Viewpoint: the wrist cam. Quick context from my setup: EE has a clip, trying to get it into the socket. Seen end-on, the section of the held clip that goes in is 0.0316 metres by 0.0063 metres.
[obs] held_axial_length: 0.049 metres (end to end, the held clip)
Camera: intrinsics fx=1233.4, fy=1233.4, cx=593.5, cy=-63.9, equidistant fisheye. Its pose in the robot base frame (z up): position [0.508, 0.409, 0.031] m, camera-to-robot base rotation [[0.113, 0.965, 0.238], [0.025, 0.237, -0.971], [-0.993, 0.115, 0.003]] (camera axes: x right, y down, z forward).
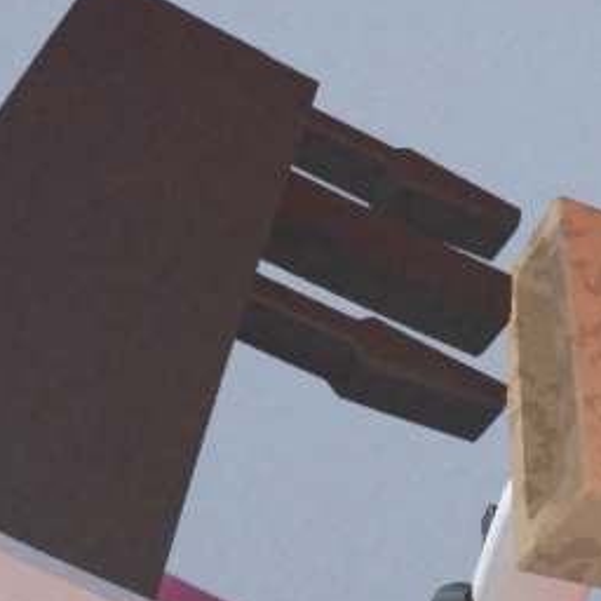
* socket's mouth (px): [537, 367]
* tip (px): [498, 318]
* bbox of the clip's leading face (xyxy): [472, 206, 521, 445]
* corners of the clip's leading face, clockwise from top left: [521, 206], [506, 407], [472, 445], [492, 245]
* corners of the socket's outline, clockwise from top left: [546, 230], [566, 478], [527, 526], [514, 279]
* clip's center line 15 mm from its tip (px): [360, 255]
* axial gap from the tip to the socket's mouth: 3.4 mm
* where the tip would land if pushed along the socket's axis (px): [530, 328]
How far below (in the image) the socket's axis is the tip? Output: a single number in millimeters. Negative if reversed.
-3.4
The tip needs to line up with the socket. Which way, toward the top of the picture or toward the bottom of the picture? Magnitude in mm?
3.4 mm down
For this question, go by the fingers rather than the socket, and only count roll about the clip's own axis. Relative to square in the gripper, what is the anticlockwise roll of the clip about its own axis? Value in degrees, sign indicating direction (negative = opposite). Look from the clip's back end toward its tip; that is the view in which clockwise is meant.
0
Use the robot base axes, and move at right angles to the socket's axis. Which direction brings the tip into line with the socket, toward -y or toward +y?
+y
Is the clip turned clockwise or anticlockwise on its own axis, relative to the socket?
clockwise
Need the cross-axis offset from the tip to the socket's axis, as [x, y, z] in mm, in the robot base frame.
[0.6, 6.2, -0.7]
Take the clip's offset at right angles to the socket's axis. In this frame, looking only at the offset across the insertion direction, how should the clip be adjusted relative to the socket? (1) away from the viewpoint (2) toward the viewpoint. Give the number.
2
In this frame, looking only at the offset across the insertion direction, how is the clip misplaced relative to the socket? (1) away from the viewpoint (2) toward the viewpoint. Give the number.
1
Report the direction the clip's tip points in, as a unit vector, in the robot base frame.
[0.61, -0.09, -0.79]
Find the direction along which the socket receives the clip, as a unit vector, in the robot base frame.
[0.54, -0.15, -0.83]
